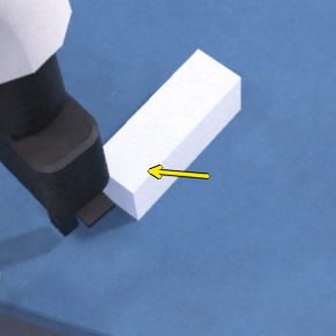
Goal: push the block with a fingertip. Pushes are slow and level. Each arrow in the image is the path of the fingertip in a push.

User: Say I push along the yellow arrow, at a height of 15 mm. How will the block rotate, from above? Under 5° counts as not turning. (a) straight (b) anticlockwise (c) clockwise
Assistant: c

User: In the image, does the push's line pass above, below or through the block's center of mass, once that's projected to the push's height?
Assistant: Below it

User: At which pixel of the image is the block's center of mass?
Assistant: [168, 133]

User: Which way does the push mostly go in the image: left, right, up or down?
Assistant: left

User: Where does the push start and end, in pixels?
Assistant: From [207, 176] to [150, 171]
